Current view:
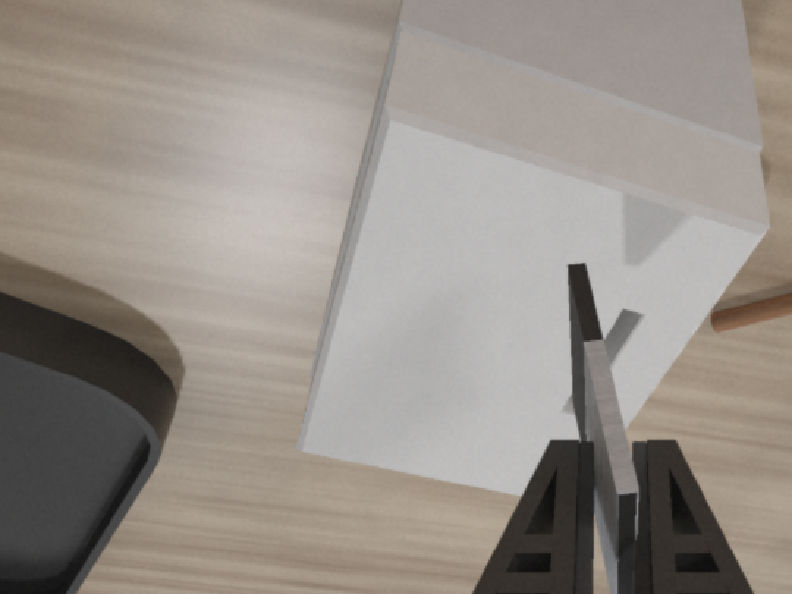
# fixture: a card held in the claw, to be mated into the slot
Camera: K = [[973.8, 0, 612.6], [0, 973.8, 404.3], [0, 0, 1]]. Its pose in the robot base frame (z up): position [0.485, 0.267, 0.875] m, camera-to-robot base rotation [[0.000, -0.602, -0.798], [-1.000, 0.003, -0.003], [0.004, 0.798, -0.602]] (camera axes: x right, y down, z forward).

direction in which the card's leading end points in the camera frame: [-0.17, -0.75, 0.64]
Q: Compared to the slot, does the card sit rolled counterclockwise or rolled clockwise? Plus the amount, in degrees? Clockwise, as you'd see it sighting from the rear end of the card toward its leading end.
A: counterclockwise, 21.5°
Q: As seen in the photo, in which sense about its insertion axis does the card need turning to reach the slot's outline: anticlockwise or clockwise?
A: clockwise
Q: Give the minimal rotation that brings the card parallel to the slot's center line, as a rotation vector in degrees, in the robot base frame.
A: [-10, -3, 0]
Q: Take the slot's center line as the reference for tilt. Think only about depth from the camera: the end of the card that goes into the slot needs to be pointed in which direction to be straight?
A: Toward the camera
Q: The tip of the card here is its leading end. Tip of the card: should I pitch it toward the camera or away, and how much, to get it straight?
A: Toward, 3.4°
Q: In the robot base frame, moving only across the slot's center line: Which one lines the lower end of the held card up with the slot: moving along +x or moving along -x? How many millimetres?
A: -x, 20.7 mm
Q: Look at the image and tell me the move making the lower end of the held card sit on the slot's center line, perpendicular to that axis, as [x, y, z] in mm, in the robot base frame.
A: [-20.7, -2.4, 0.0]
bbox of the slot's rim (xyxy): [561, 310, 642, 415]
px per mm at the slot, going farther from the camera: 4.3
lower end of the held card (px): (578, 336)
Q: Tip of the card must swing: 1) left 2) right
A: 2
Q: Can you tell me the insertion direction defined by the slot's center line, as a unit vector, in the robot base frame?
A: [0.00, 0.00, -1.00]
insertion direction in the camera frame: [0.00, -0.80, 0.60]
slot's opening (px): (599, 366)
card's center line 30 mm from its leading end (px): (622, 543)
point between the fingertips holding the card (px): (613, 464)
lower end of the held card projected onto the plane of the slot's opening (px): (580, 265)
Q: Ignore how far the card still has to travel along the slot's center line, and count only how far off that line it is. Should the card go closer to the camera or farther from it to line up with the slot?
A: Farther
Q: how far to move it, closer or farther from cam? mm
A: farther, 20.6 mm
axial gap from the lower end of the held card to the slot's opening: 12.3 mm
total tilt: 10.2°
